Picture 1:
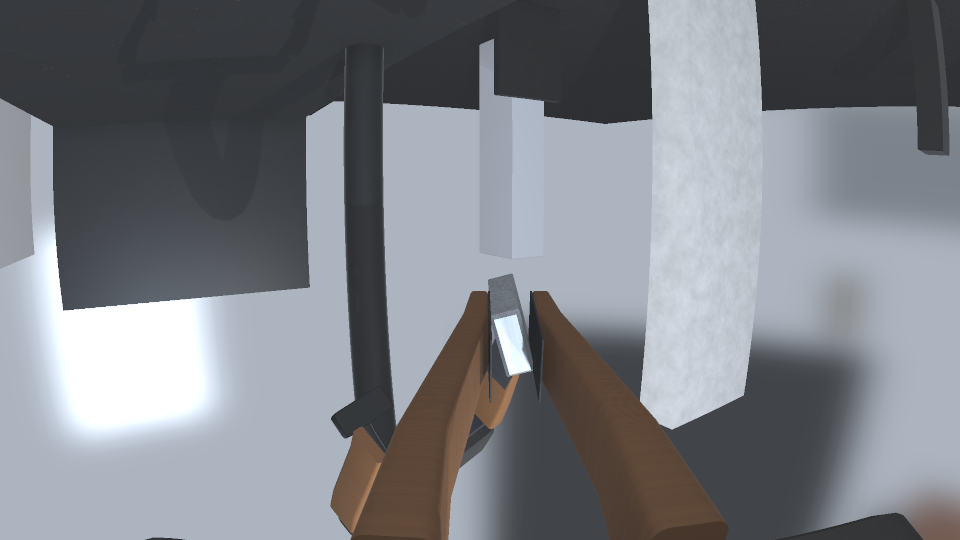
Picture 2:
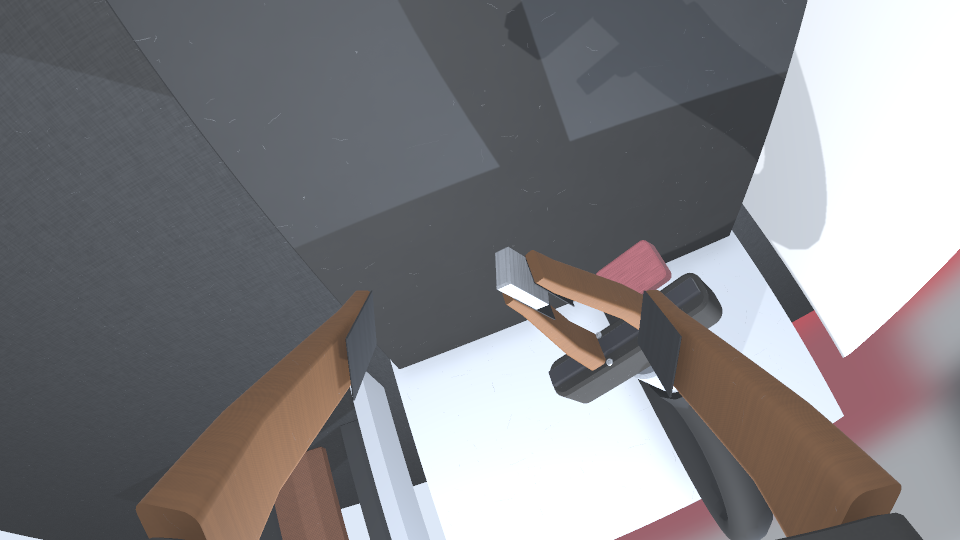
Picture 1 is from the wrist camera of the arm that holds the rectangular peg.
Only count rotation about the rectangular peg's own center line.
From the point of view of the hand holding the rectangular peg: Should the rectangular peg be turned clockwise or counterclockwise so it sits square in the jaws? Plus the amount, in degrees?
15.1 degrees clockwise

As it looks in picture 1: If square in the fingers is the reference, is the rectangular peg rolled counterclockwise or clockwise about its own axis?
counterclockwise
